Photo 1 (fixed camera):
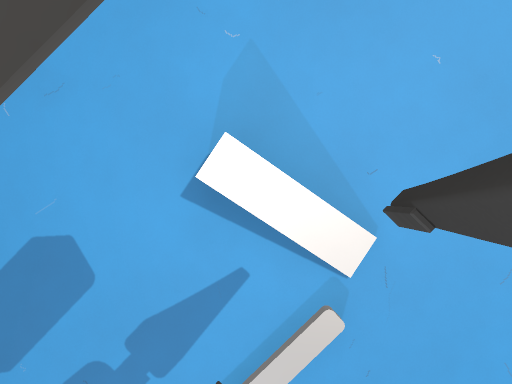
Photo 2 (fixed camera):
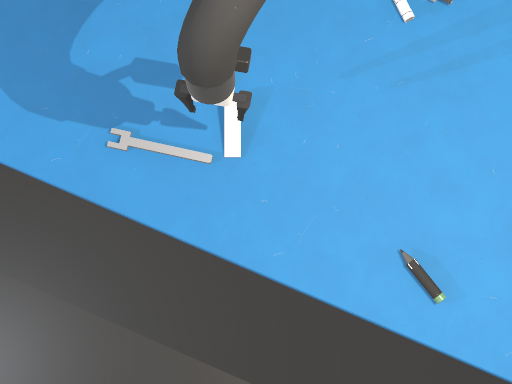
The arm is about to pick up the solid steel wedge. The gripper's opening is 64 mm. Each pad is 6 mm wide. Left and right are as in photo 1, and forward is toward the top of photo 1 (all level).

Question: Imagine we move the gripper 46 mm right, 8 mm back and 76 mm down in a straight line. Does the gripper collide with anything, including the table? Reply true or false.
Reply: false
